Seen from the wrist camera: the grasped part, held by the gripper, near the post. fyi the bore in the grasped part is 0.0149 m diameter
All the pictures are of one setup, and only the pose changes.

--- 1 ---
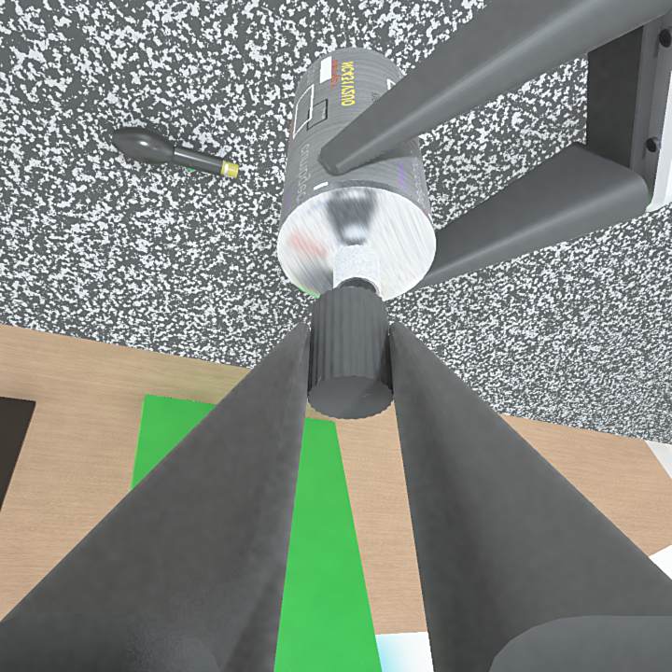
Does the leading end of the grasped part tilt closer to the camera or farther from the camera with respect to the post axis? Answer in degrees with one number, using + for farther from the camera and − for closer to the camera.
0.3

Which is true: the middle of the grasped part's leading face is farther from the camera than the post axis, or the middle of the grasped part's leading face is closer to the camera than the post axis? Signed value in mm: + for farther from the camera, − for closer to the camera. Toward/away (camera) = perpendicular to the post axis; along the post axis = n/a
-3.6

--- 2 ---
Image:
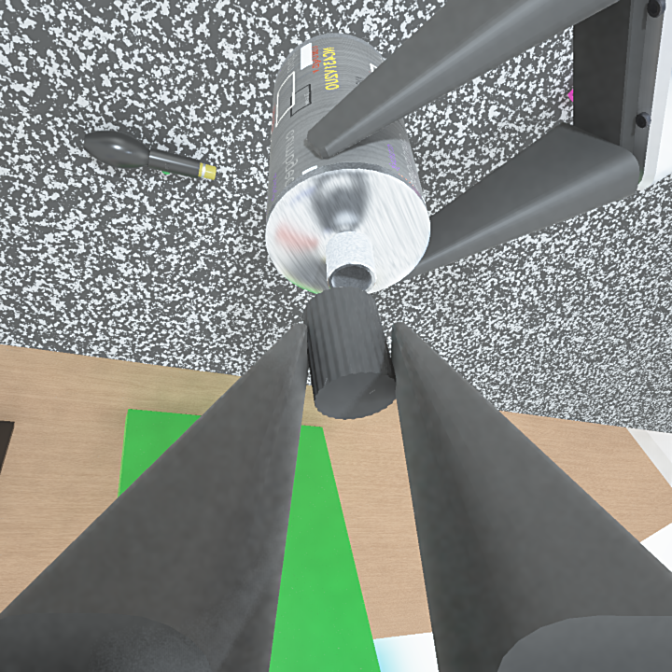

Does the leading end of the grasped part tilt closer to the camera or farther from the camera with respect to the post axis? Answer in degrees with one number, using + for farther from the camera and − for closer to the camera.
0.8

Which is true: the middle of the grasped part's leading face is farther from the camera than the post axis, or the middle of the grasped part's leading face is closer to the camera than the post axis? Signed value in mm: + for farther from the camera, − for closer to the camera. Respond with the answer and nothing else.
3.2

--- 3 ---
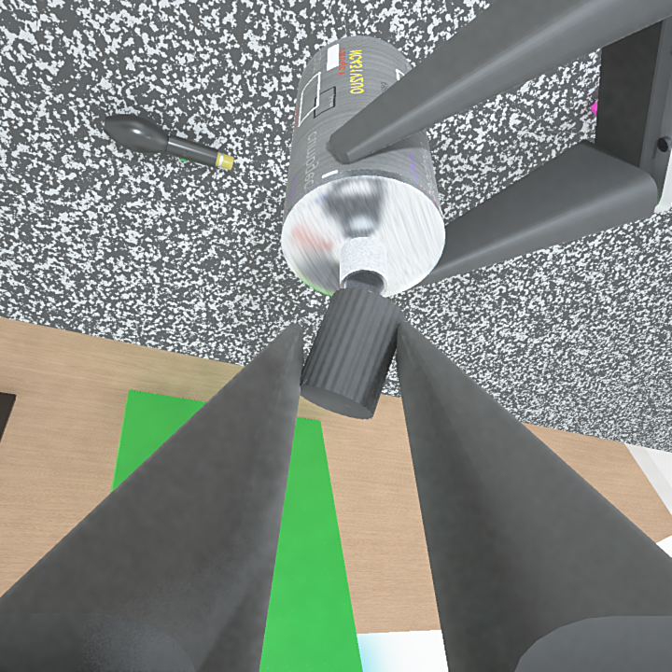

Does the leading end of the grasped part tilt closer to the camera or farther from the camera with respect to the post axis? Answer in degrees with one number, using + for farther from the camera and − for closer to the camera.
-14.0

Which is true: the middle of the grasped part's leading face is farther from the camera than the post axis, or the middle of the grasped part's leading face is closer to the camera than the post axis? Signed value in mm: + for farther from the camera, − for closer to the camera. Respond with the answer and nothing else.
-1.6

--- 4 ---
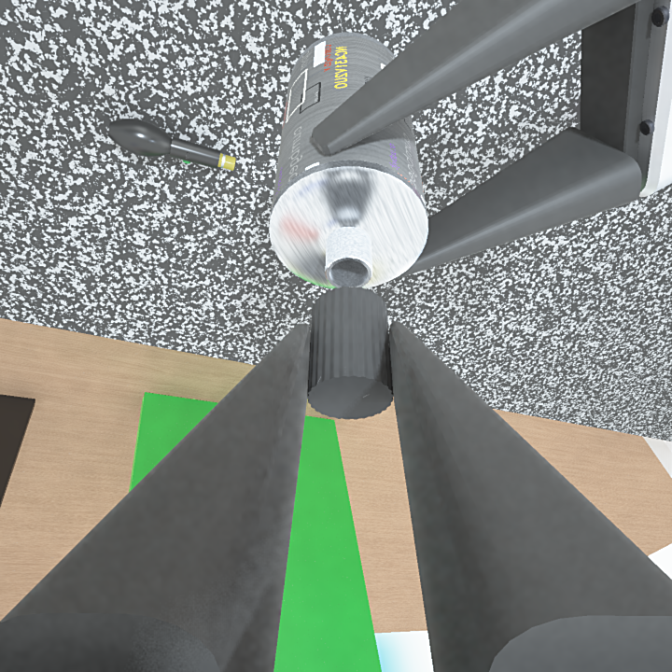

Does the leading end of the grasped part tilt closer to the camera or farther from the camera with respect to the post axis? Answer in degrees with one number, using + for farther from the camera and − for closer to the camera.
0.0

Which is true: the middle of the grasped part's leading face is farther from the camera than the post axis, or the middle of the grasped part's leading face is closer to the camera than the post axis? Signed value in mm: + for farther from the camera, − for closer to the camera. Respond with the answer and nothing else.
0.0

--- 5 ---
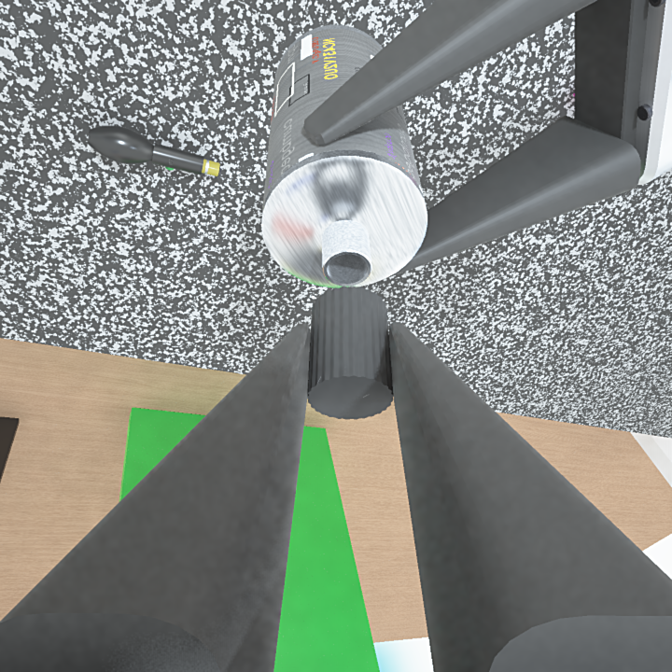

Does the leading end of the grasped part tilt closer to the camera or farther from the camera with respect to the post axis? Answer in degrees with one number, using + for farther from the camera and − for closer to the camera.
-0.8

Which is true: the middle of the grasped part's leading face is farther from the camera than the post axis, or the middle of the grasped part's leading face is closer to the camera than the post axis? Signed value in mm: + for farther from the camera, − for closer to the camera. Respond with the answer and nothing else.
5.7

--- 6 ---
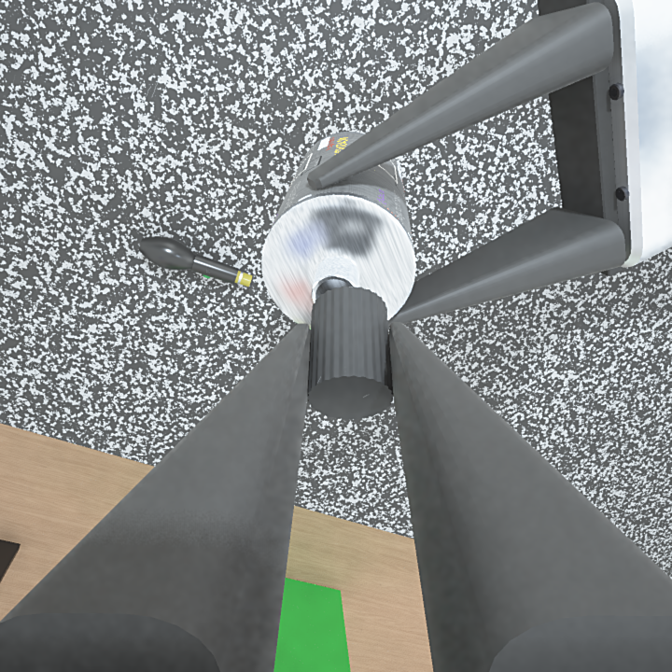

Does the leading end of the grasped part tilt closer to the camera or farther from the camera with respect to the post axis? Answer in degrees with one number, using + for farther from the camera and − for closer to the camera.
-18.4

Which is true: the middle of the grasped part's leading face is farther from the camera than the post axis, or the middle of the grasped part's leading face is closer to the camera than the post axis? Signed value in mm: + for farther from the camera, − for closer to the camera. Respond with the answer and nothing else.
-1.3

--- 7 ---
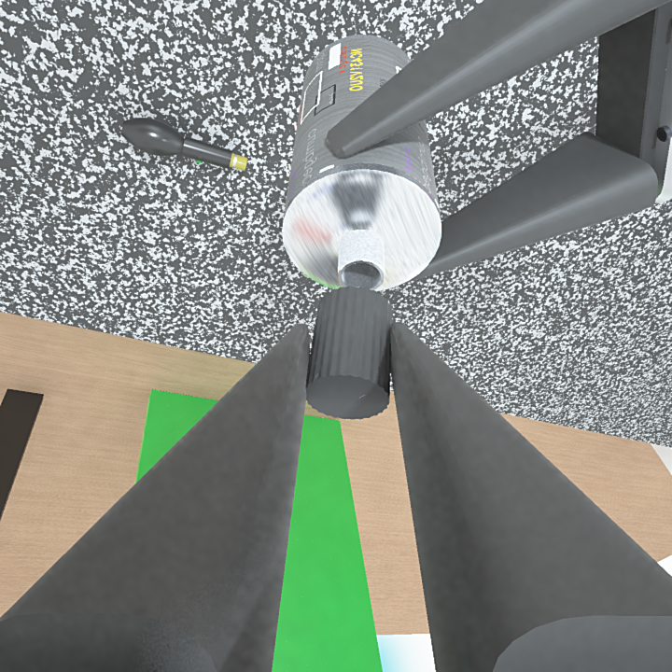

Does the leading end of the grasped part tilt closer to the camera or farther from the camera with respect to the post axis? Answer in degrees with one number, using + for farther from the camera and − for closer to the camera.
0.4

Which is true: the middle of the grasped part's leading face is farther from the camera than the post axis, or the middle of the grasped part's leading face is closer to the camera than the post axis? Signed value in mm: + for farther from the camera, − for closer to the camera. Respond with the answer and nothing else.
-0.4

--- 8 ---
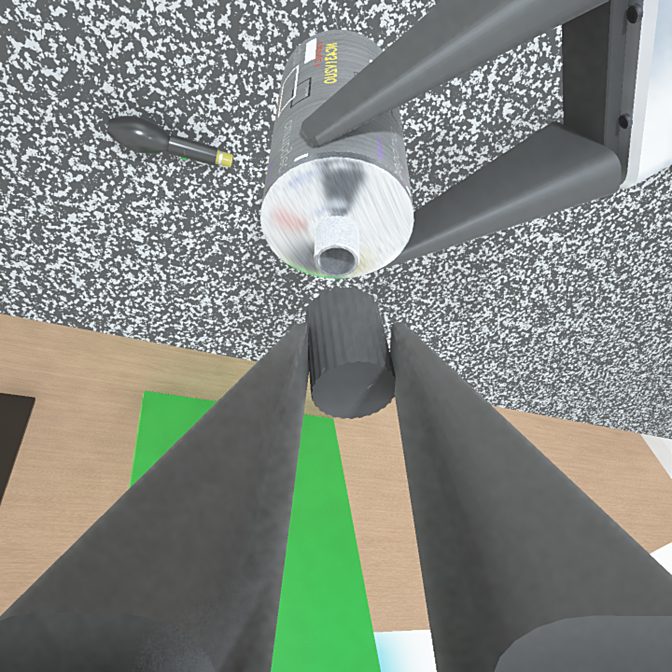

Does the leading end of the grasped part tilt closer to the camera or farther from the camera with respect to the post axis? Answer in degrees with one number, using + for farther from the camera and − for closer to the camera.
9.5

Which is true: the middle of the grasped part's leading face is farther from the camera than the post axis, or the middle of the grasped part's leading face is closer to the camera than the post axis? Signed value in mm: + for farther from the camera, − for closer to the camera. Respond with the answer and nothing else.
0.0
